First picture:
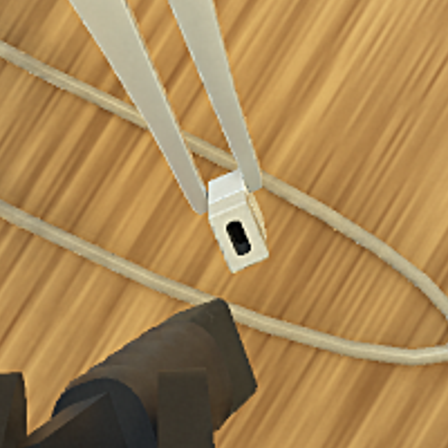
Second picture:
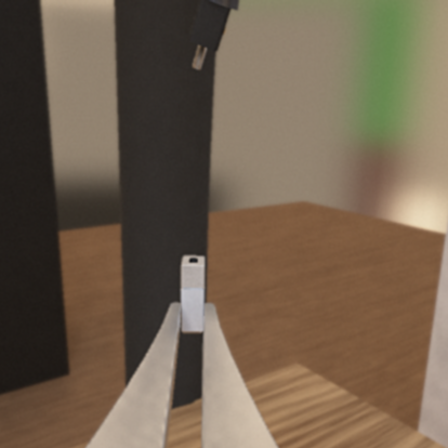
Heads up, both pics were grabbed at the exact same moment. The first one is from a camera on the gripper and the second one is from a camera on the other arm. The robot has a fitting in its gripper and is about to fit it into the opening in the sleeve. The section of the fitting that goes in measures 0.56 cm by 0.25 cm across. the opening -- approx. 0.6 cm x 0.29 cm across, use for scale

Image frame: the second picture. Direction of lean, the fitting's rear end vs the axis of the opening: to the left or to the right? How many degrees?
Right, 17 degrees

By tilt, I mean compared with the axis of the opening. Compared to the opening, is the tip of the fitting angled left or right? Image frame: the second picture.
Left.

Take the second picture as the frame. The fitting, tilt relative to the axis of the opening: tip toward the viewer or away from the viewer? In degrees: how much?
Away, 13 degrees

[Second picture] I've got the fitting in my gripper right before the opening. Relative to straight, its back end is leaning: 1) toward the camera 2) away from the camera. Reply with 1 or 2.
1

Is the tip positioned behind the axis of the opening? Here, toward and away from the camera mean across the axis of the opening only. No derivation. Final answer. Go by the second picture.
No

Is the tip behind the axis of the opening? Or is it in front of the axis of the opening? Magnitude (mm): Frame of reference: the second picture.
In front, 5.7 mm

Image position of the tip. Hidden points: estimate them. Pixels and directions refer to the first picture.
(230, 339)

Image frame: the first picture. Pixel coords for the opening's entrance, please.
(238, 237)

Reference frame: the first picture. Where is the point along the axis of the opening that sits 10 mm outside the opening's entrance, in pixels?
(240, 256)

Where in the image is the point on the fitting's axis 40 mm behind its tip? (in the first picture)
(97, 446)

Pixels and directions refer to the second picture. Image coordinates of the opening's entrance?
(193, 260)

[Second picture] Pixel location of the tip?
(196, 66)

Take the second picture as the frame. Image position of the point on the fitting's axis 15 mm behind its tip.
(212, 12)

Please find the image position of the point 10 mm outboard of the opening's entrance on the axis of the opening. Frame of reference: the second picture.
(193, 230)

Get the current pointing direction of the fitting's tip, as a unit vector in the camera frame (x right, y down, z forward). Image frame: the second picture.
[-0.35, 0.82, 0.45]

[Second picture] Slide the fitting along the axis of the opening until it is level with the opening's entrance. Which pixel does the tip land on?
(194, 265)

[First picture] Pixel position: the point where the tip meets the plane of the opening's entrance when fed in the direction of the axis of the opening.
(223, 207)

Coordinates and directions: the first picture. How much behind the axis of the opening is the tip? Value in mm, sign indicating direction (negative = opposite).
-5.2

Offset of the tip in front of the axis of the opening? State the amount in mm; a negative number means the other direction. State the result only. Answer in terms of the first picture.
5.2
